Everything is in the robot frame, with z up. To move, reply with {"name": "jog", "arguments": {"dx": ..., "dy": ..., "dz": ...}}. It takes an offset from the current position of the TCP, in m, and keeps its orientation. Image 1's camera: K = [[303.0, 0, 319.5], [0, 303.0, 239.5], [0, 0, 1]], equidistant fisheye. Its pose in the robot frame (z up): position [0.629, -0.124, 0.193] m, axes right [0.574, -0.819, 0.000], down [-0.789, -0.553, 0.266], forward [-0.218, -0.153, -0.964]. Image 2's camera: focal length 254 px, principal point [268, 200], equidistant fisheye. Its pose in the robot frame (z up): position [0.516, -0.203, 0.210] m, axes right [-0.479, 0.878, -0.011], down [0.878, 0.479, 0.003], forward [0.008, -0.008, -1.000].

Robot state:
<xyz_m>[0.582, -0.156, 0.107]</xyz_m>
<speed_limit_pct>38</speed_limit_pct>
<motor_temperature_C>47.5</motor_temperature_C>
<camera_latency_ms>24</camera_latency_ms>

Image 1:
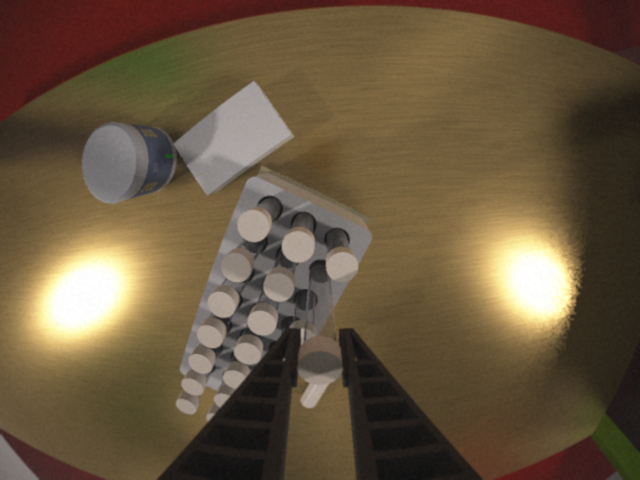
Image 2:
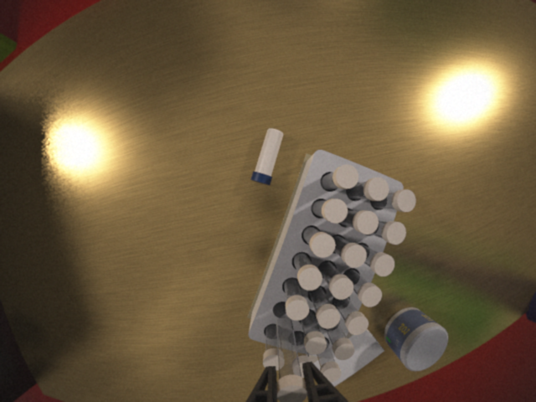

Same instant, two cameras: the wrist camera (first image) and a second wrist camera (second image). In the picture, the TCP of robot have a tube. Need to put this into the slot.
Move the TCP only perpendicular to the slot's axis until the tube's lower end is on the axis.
{"name": "jog", "arguments": {"dx": -0.003, "dy": -0.002, "dz": 0.000}}
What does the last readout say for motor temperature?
47.5 C
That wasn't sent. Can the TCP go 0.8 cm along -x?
{"name": "jog", "arguments": {"dx": -0.008, "dy": 0.000, "dz": 0.000}}
